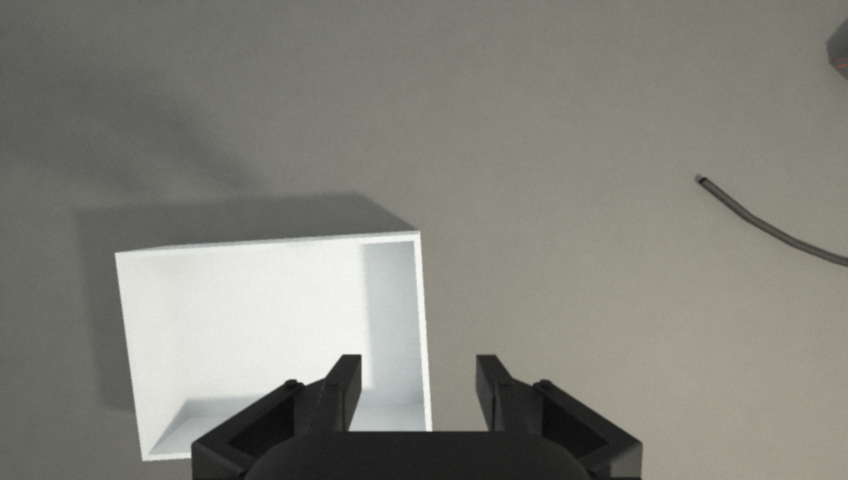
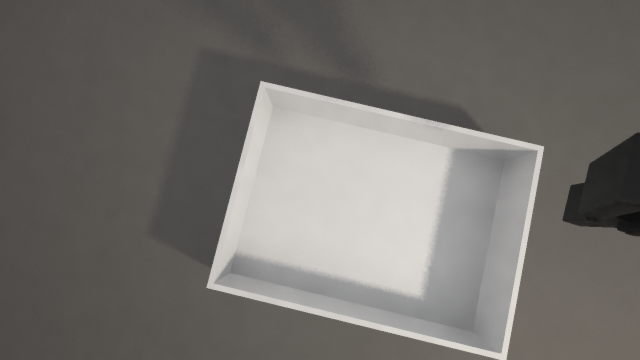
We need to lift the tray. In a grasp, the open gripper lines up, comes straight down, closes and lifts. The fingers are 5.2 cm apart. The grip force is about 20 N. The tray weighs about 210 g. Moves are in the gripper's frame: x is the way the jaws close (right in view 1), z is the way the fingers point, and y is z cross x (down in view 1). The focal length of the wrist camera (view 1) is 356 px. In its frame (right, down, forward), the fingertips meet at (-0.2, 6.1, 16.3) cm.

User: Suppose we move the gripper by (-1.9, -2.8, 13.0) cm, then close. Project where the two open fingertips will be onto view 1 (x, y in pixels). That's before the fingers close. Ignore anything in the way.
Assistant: (364, 266) and (428, 267)

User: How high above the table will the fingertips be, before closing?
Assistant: 1.3 cm

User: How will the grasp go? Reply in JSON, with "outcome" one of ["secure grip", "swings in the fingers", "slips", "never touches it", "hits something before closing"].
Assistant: {"outcome": "secure grip"}

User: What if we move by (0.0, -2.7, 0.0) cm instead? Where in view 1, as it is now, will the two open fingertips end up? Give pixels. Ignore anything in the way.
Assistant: (361, 314) and (476, 315)
